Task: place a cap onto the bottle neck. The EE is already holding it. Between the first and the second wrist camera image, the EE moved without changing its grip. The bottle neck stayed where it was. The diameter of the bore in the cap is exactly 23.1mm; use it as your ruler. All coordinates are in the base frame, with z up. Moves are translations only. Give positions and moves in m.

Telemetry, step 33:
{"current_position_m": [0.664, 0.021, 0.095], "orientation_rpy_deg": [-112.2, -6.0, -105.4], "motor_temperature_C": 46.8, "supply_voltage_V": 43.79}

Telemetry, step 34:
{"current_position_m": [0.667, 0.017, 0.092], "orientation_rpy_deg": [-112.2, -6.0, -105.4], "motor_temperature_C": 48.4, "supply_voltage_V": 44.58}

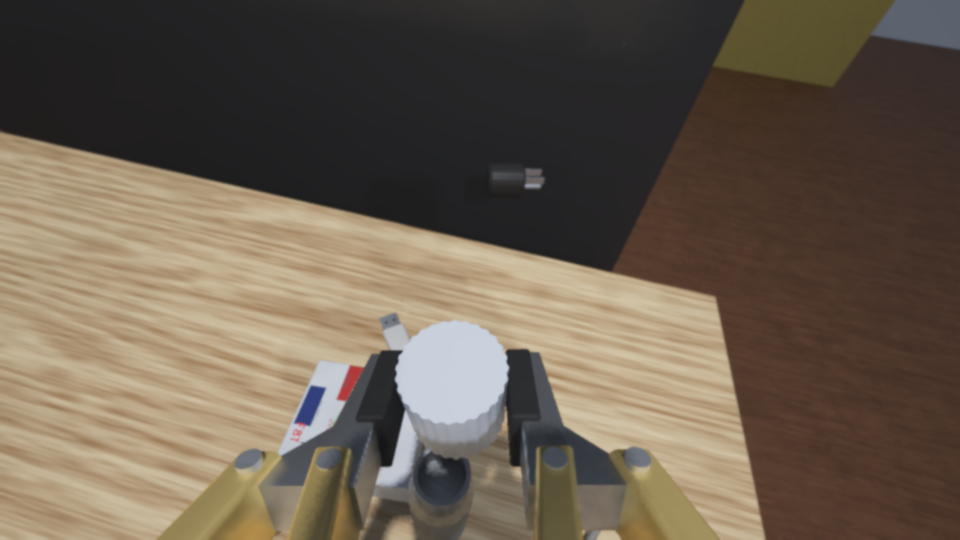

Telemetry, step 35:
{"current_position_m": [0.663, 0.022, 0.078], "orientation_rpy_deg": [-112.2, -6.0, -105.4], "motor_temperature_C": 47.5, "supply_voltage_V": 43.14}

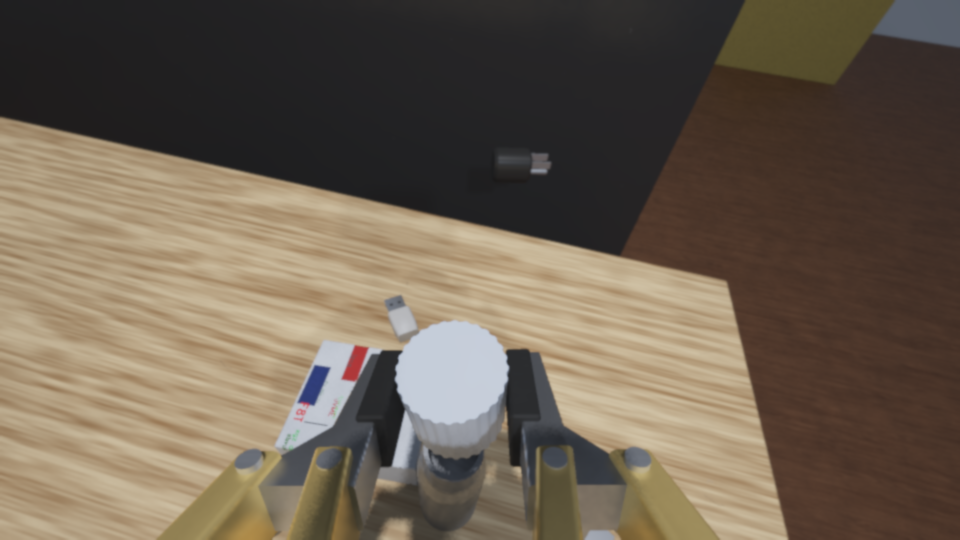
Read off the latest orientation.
[-112.2, -6.0, -105.4]
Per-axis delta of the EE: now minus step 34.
[-0.004, 0.005, -0.014]
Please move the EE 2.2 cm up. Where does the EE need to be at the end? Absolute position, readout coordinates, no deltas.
[0.663, 0.022, 0.100]
